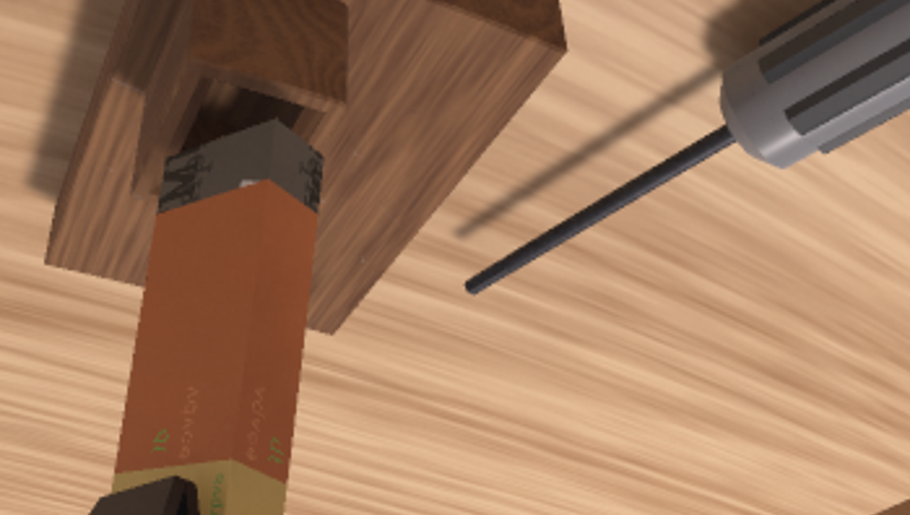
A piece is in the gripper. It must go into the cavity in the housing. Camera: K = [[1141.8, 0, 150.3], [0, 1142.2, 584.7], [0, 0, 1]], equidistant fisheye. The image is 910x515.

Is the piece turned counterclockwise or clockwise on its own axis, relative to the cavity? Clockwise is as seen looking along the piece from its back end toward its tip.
Clockwise

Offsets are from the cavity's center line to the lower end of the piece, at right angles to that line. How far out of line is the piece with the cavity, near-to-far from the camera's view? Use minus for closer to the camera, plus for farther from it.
-4 mm

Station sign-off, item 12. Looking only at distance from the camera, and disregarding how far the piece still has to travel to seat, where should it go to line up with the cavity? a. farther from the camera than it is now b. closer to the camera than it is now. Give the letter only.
a

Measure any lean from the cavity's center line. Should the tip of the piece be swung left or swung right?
It should be swung left.

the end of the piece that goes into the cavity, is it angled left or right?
right

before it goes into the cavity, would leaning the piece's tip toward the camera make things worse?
yes

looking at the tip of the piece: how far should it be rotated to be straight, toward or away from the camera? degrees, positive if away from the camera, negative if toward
+10°
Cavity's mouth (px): (232, 154)
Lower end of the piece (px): (243, 154)
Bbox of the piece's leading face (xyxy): [166, 116, 324, 188]
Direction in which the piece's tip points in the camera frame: [0.14, -0.98, 0.17]
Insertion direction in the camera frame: [0.11, -0.94, 0.33]
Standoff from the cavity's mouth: 3 mm
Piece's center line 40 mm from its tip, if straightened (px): (217, 445)
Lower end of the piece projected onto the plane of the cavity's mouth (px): (245, 134)
